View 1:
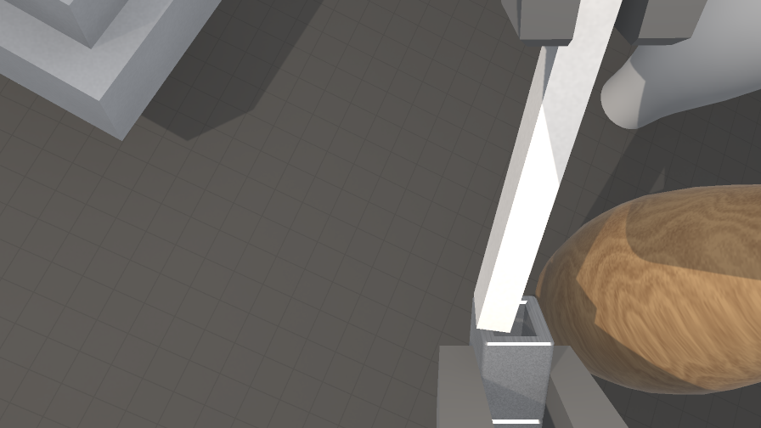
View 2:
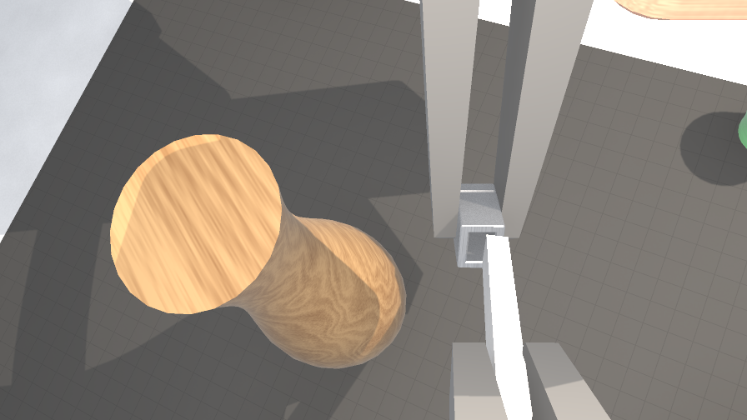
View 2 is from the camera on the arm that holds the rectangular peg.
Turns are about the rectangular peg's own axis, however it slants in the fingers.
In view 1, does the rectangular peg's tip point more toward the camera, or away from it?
Away
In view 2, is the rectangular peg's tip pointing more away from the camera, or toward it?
Away
